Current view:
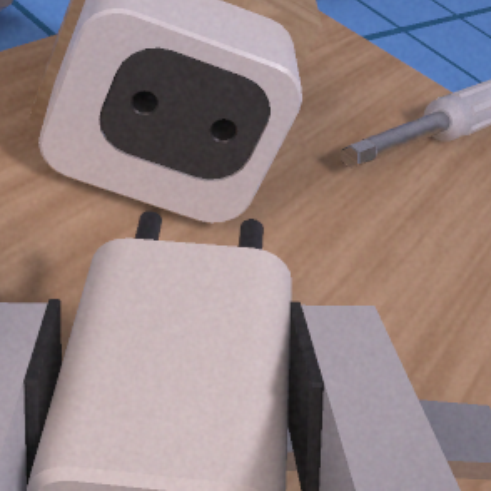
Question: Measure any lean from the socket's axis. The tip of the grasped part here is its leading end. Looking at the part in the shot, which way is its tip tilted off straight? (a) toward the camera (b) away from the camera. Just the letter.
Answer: a
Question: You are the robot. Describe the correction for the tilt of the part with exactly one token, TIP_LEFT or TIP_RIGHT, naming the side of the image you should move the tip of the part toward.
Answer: TIP_LEFT
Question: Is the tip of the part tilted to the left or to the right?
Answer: The tip is tilted to the right.
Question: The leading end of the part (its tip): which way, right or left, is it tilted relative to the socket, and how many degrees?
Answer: Right, 5.3°
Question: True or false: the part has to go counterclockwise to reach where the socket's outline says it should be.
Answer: False.
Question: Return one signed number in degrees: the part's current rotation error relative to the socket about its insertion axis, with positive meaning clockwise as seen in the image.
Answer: -21.0
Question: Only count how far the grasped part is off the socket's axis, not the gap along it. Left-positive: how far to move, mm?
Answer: 3.9 mm
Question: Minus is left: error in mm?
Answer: 3.9 mm
